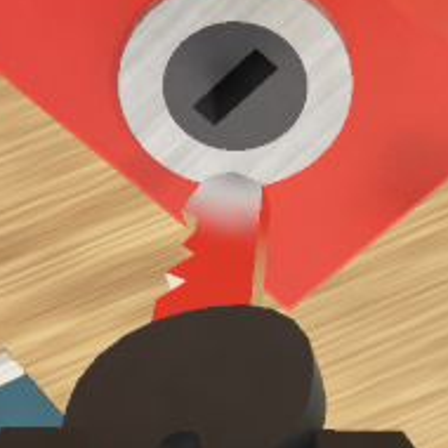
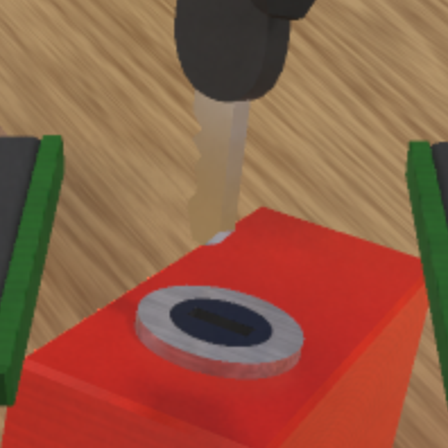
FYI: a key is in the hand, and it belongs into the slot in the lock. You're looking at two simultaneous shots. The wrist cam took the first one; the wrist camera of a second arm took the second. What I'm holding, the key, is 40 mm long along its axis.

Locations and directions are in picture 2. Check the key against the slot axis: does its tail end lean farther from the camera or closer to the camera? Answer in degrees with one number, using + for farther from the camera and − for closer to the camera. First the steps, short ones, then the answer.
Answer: Tip at [205, 241]
30 mm back along its center line: [229, 27]
If it were straight, that would be at [247, 31]
The difference has a component of 1.4 px farther from the camera
At about 1.57 px/mm, that's 1.4 / 1.57 = 0.9 mm
Its tail end leans asin(0.9 / 30) = 2° that way, so its tip points closer to the camera
Answer: 2

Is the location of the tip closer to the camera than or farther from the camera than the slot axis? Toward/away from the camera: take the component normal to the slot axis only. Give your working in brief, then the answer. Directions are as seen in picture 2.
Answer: Picture 2: tip at [205, 241], slot at [221, 322]
Picture 1: tip at [224, 185], slot at [234, 87]
Let g be the gap along the axis, d the offset away from picture 2's camera, and s the offset to the right in picture 2
s ≈ -4.4 mm
In picture 2 it looks 10.4 mm out along the axis: 0.91 g + 0.42 d + 0.01 s = 10.4
In picture 1 it looks -0.8 mm across the axis (right is positive): -0.92 d + 0.39 s = -0.8
Solving: g = 11.9 mm, d = -1.0 mm
Answer: Closer

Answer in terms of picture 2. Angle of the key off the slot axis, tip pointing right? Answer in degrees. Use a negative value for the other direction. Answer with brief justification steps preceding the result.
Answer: Tip at [205, 241]
30 mm back along its center line: [229, 27]
If it were straight, that would be at [247, 31]
The difference has a component of 18.2 px left
At about 7.63 px/mm, that's 18.2 / 7.63 = 2.4 mm
Its tail end leans asin(2.4 / 30) = 5° that way, so its tip points right
Answer: 5

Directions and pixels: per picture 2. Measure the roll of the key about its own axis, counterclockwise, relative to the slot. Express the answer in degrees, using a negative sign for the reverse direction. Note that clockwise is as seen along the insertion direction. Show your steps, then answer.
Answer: Across its tip, its midline runs from [197, 242] to [213, 240]
Matched to the slot, that would run from [201, 243] to [209, 238]
So it's rolled about 29° clockwise
Answer: -29
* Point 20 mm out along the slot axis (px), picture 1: [232, 190]
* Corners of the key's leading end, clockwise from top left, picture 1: [206, 176], [233, 171], [241, 193], [215, 199]
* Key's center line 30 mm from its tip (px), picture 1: [193, 407]
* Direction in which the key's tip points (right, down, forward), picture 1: [0.10, -0.48, 0.87]
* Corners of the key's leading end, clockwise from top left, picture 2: [192, 239], [207, 236], [219, 243], [203, 245]
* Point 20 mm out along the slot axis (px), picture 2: [248, 190]
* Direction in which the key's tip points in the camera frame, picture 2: [-0.12, 0.96, 0.25]
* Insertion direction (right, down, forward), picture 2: [-0.19, 0.94, 0.28]
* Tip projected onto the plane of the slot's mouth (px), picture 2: [190, 318]
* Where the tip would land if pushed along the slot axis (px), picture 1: [226, 125]

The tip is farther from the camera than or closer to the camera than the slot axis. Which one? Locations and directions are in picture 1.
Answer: Farther
